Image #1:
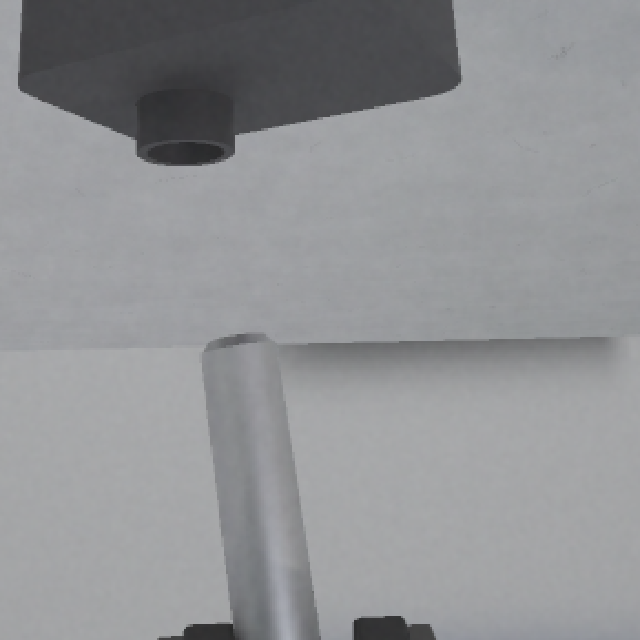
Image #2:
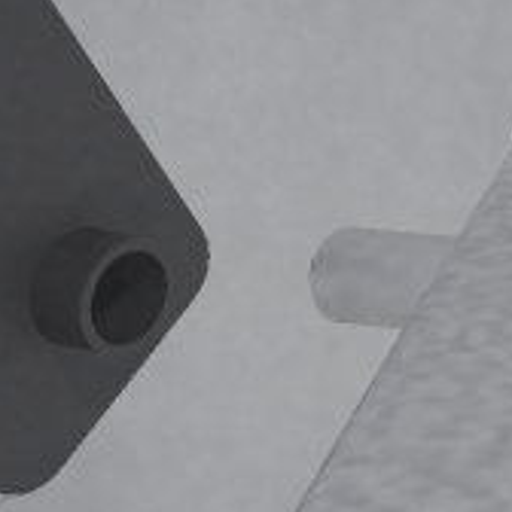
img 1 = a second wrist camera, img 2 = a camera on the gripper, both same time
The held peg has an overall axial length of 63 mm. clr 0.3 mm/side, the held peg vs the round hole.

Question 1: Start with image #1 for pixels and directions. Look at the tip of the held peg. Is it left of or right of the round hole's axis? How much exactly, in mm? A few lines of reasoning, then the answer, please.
Tip at (236, 338), round hole at (185, 153)
Gap along the axis ≈ 24.8 mm
Pushed straight in, it lands at (232, 159)
Its miss has a component of 46.2 px right
Scale that way ≈ 7.12 px/mm
Offset = 46.2 / 7.12 = 6.5 mm
Answer: Right, 6.5 mm
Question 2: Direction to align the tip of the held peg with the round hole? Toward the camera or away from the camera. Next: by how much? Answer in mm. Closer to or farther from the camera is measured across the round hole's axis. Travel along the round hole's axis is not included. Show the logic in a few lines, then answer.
Image #1: tip at (236, 338), round hole at (185, 153)
Image #2: tip at (333, 273), round hole at (130, 297)
Let g be the gap along the axis, d the offset away from image #1's camera, and s the offset to the right in image #1
s ≈ 6.5 mm
In image #1 it looks 24.7 mm out along the axis: 0.96 g + 0.28 d - 0.01 s = 24.7
In image #2 it looks -7.4 mm across the axis (down is positive): -0.5 d - 0.86 s = -7.4
Solving: g = 24.7 mm, d = 3.6 mm
Answer: Toward, 3.6 mm
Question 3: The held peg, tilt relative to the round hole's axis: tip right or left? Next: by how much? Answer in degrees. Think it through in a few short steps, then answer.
Tip at (236, 338)
30 mm back along its center line: (270, 588)
If it were straight, that would be at (243, 590)
The difference has a component of 27.0 px right
At about 8.18 px/mm, that's 27.0 / 8.18 = 3.3 mm
Its tail end leans asin(3.3 / 30) = 6° that way, so its tip points left
Answer: Left, 6°
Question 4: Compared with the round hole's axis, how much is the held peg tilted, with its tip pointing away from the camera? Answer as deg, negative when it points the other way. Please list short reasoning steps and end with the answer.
Tip at (236, 338)
30 mm back along its center line: (270, 588)
If it were straight, that would be at (243, 590)
The difference has a component of 0.9 px toward the camera
At about 1.26 px/mm, that's 0.9 / 1.26 = 0.7 mm
Its tail end leans asin(0.7 / 30) = 1° that way, so its tip points away from the camera
Answer: 1
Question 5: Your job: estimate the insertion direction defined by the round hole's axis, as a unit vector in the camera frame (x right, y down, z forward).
[-0.04, -0.94, 0.35]
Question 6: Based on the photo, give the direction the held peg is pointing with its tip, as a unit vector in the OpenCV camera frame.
[-0.15, -0.92, 0.36]
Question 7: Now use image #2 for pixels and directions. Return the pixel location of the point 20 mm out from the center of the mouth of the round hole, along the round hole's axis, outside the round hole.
(277, 332)
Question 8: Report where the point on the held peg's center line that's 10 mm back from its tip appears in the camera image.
(410, 281)
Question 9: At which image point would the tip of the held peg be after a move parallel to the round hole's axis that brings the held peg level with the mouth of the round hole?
(150, 234)
